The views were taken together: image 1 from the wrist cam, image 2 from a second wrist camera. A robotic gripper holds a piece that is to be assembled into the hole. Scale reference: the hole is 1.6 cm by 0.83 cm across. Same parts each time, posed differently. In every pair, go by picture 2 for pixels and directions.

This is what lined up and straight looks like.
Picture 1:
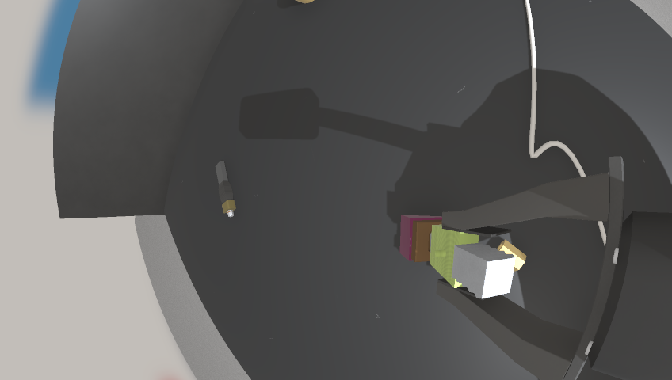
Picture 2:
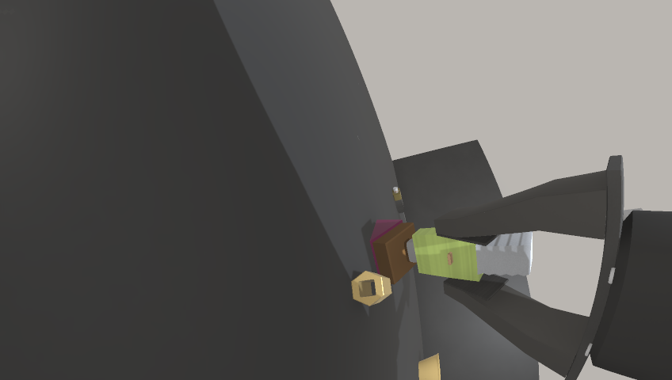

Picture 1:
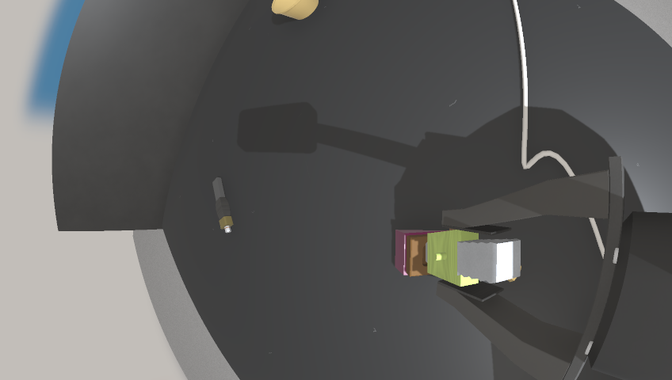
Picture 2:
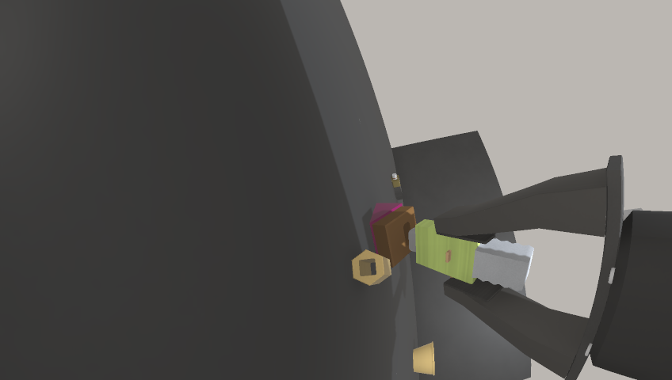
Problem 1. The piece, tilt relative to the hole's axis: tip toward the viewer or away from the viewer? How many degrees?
2° away
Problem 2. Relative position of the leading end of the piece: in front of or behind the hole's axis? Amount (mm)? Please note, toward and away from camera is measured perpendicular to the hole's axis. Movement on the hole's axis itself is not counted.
1.2 mm behind
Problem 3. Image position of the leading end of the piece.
[412, 238]
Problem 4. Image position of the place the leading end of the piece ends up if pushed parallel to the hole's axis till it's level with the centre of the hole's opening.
[408, 238]
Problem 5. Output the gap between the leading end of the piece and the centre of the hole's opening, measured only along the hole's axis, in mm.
3.0

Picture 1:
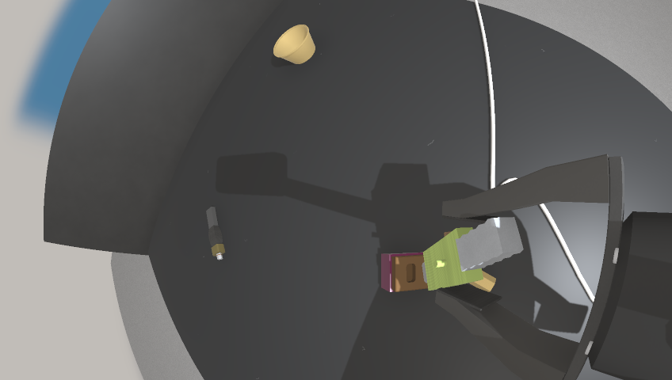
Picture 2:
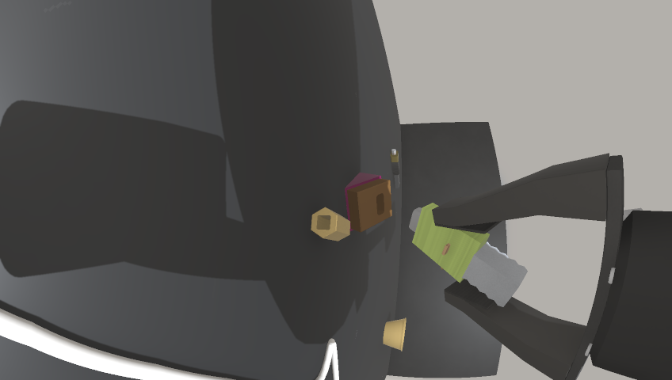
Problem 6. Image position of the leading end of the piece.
[414, 217]
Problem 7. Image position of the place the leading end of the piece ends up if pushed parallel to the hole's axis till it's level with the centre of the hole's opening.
[379, 208]
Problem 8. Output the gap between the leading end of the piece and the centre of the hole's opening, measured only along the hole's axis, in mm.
30.5

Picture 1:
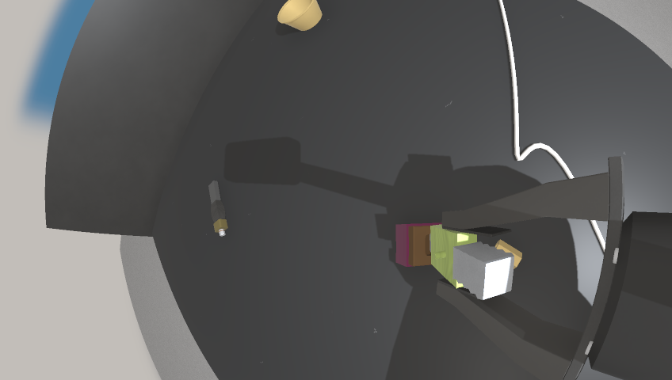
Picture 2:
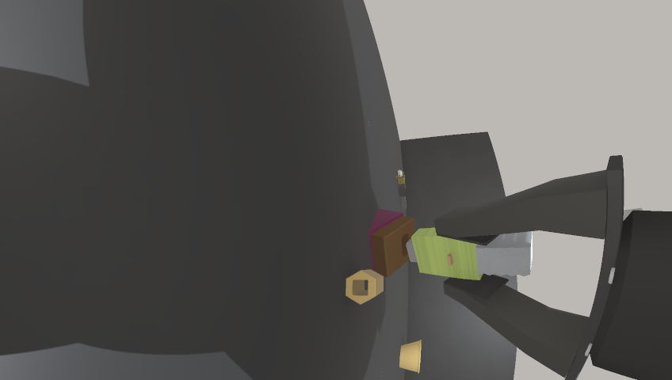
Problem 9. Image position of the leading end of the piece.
[410, 250]
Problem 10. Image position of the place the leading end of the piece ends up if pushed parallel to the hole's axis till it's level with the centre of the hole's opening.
[404, 248]
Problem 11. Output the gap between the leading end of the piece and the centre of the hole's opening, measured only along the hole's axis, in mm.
5.0

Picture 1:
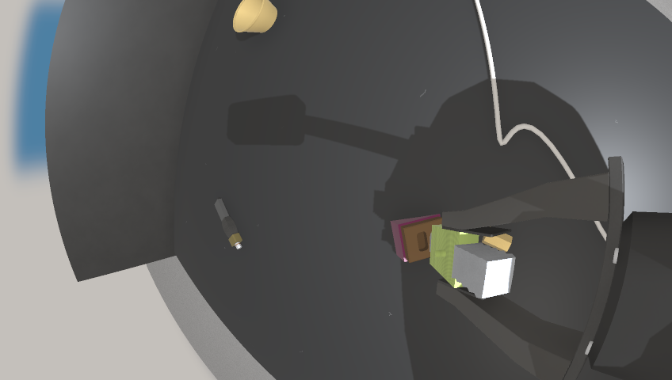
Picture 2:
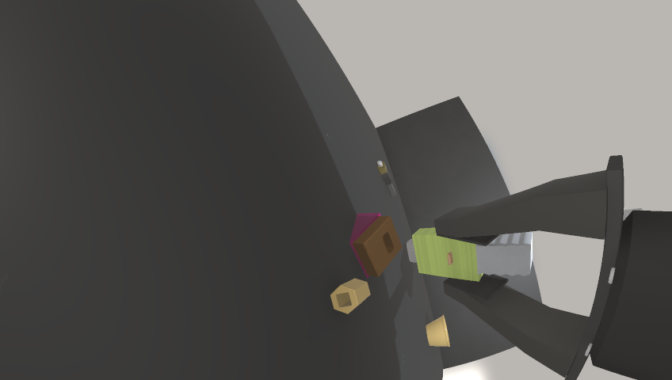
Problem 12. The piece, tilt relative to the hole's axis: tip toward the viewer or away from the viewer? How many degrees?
0°
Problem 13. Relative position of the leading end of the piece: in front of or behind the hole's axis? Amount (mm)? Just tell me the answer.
0.3 mm in front
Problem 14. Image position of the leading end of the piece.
[410, 250]
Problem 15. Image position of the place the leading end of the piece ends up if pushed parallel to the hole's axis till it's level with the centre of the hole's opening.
[387, 248]
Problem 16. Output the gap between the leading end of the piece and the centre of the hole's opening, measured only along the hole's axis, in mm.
19.8

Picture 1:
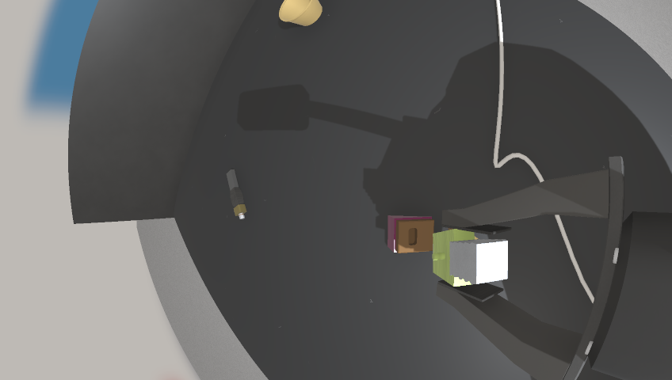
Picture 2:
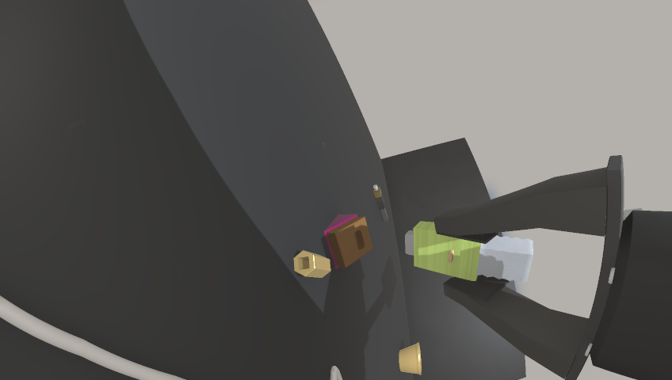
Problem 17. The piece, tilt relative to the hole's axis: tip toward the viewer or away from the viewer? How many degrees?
9° toward
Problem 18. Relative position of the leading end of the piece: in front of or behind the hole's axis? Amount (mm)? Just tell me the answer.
5.0 mm in front
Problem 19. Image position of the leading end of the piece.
[407, 242]
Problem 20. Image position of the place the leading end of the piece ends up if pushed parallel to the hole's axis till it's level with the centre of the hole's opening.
[355, 239]
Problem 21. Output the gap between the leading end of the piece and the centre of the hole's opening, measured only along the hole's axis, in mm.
48.9
